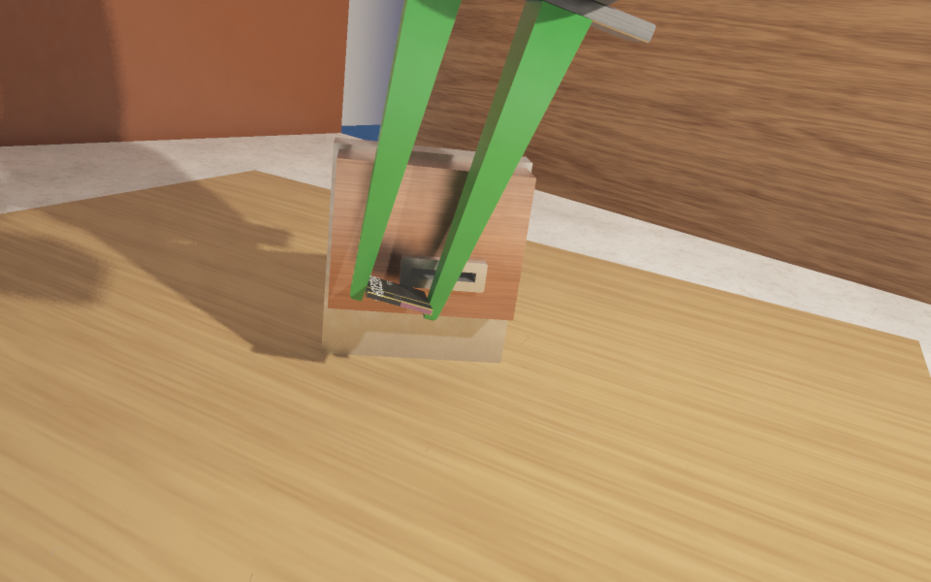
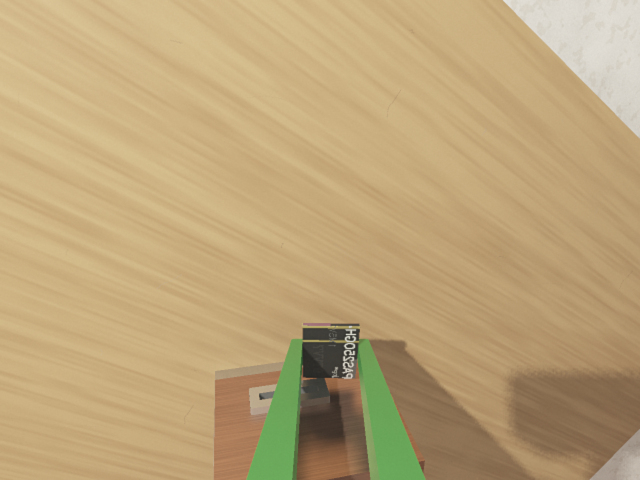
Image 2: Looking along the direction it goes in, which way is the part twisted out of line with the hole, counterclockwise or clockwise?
It's twisted 12° clockwise out of line.
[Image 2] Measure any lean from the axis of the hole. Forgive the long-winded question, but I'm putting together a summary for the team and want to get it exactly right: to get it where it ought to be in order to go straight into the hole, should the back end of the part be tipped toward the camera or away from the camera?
Away
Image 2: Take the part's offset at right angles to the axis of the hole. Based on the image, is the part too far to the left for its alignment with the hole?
No
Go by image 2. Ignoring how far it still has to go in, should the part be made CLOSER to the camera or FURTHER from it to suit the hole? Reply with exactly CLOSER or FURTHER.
CLOSER
